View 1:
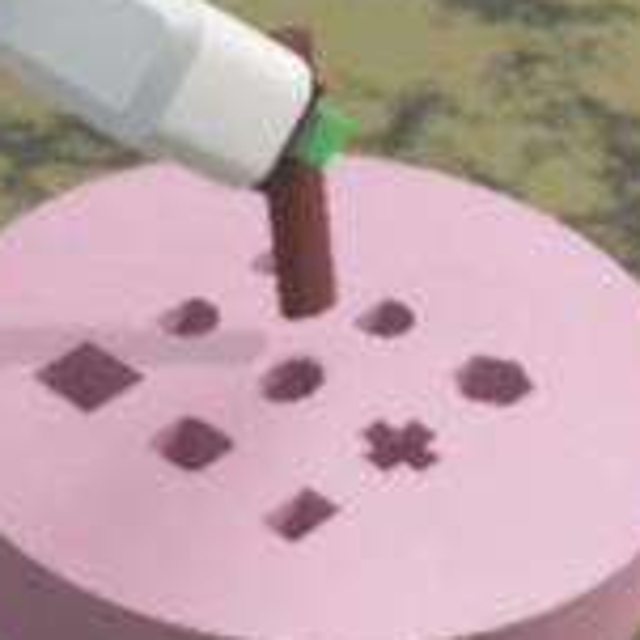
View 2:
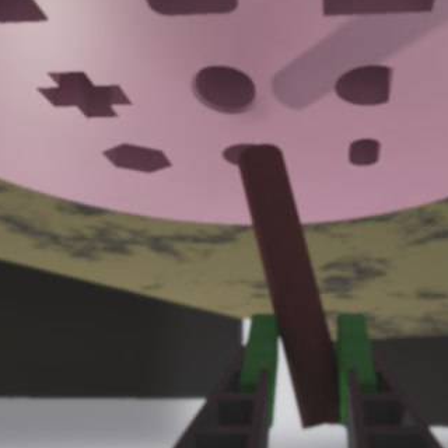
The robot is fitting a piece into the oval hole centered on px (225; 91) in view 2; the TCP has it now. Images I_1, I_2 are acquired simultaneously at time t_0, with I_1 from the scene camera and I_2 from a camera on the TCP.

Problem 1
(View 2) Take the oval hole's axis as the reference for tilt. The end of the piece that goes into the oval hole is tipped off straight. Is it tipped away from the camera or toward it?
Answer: away
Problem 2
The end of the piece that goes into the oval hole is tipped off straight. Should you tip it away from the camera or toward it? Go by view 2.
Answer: toward
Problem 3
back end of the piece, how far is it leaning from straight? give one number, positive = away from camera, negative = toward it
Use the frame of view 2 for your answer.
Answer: -3°
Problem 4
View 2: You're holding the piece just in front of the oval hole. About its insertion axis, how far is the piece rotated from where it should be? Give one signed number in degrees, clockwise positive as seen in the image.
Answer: +3°
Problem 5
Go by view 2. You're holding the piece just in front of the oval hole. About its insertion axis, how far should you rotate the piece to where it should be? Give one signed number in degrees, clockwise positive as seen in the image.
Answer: -3°
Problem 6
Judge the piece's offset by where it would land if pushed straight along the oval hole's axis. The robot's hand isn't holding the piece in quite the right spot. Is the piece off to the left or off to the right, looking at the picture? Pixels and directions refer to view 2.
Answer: It's off to the right.
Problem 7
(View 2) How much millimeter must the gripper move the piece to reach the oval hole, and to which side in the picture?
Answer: 8.6 mm to the left
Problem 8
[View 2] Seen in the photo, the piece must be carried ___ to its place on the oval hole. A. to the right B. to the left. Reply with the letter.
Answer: B
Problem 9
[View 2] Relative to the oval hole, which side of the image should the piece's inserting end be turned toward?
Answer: Right
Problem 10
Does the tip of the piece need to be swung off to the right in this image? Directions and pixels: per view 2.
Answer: Yes.
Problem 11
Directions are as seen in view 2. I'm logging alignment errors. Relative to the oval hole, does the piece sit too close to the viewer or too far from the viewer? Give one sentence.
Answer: It sits too far from the viewer.
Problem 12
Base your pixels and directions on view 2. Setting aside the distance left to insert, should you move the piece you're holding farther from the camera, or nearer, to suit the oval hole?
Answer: Nearer
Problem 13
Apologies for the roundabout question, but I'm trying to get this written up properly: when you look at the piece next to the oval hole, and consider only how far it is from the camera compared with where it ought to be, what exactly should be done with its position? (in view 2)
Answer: Move it closer to the camera
